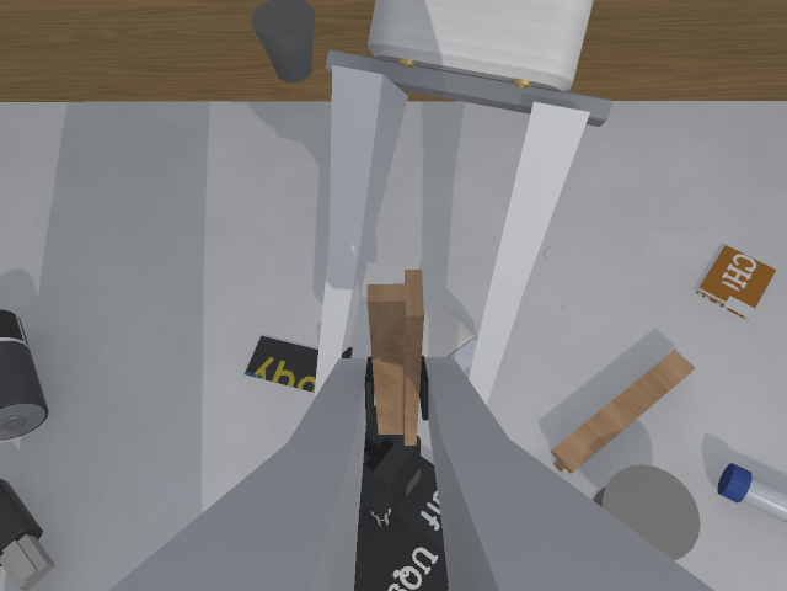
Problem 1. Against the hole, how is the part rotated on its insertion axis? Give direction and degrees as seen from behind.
Anticlockwise 38°

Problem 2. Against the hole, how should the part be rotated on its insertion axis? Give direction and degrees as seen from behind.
Clockwise 38°

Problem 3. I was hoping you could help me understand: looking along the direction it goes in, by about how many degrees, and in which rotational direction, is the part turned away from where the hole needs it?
38° counterclockwise

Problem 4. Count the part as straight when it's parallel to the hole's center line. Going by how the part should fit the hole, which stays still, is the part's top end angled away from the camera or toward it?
The top end is angled 2 degrees away from the camera.

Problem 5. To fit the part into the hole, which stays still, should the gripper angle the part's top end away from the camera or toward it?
Angle the top end 2 degrees toward the camera.

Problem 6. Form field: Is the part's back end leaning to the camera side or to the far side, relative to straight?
The back end leans 2° to the far side.

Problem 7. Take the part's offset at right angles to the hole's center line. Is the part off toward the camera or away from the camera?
toward the camera

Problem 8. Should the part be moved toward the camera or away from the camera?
away from the camera

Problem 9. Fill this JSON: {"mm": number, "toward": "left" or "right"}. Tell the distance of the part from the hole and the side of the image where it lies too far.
{"mm": 9, "toward": "right"}

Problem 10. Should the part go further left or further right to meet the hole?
left

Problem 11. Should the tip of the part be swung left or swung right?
It should be swung right.
